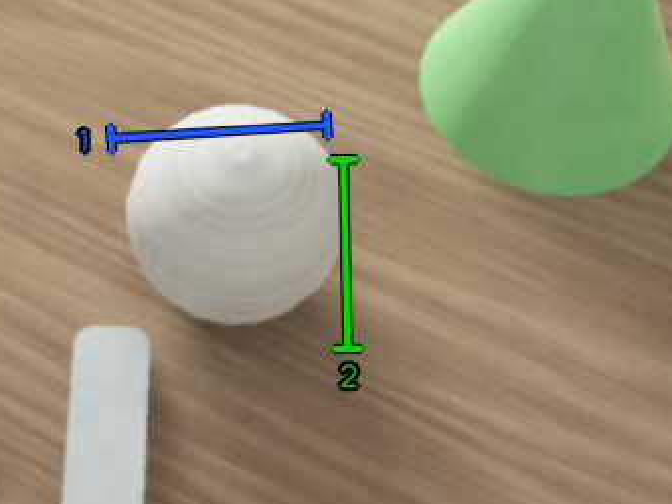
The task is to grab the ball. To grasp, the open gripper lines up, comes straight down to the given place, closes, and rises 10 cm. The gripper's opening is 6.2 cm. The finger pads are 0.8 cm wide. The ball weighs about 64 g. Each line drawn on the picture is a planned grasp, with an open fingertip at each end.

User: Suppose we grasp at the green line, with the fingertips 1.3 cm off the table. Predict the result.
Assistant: A finger catches its edge, and pushes it aside.
